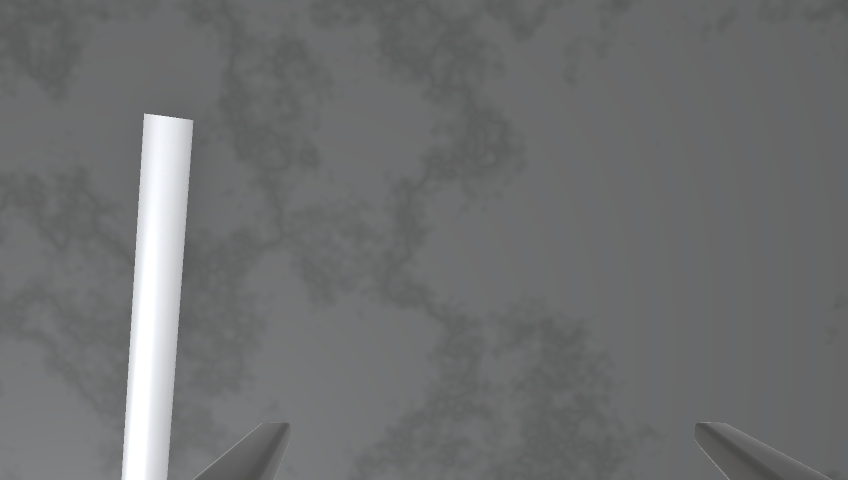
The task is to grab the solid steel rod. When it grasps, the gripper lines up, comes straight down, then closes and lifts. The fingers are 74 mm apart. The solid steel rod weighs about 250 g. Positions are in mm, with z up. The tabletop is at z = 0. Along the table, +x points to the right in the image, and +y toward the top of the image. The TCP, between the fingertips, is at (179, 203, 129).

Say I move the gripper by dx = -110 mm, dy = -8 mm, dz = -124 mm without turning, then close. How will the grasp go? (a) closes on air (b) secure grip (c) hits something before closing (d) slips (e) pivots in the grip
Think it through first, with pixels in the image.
Open fingertips: (77, 304) and (266, 304)
Their height above the table: 5 mm
Way in: clear.
The fingers overlap it by 11 mm from their tips.
Width at the pads: 16 mm
Once gripped, the pads press on it about 5° from head-on.
Weight: about 250 g
Center of mass: (156, 306), 0 mm horizontally from the middle of where it's gripped
The pads can hold that.
Answer: b

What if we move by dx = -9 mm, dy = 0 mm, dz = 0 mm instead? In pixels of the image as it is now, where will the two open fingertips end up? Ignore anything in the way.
(241, 431) and (645, 431)
